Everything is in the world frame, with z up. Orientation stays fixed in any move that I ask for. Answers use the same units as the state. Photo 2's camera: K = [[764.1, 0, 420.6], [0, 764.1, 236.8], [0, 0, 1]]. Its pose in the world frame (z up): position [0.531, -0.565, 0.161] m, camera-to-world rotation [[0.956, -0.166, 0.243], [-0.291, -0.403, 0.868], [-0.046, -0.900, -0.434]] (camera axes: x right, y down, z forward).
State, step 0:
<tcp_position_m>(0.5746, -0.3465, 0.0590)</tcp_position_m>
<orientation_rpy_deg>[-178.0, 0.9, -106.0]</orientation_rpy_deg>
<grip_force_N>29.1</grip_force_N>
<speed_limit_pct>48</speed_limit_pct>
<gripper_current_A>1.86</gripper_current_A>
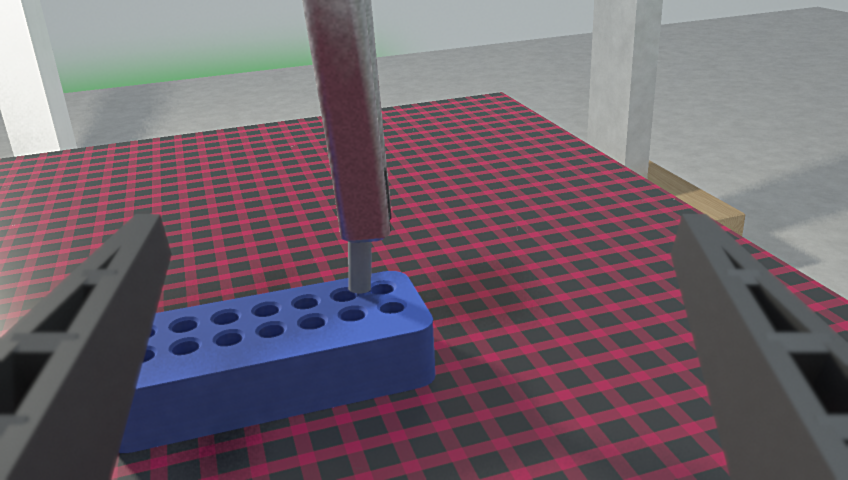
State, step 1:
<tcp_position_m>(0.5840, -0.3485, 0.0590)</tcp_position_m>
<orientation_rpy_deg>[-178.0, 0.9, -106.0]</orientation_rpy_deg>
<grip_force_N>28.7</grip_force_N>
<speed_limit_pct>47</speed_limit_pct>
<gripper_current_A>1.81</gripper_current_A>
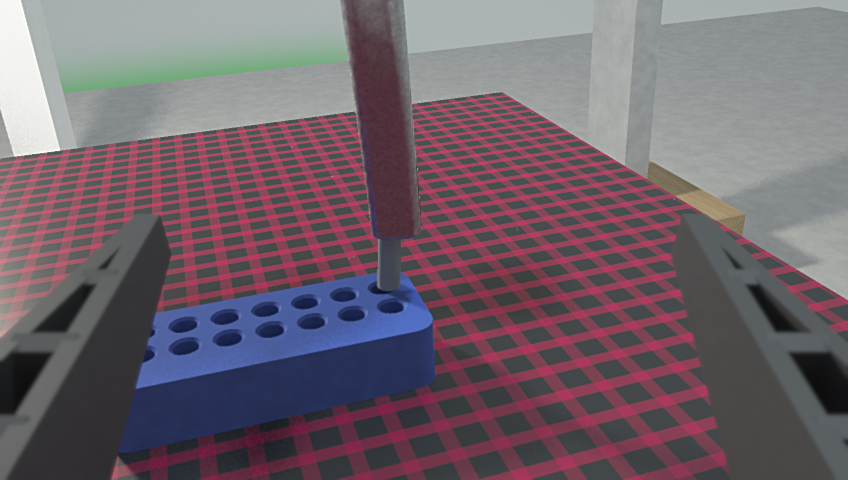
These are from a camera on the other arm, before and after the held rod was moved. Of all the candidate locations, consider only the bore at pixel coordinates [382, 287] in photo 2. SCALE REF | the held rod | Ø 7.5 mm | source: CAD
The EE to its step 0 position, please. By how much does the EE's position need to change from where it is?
(-0.0094, 0.0020, 0.0000)
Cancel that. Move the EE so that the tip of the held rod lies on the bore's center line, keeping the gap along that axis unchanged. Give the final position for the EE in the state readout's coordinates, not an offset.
(0.5818, -0.3478, 0.0590)
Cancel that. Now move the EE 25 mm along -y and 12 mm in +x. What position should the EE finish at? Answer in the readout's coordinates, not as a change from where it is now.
(0.5960, -0.3735, 0.0590)
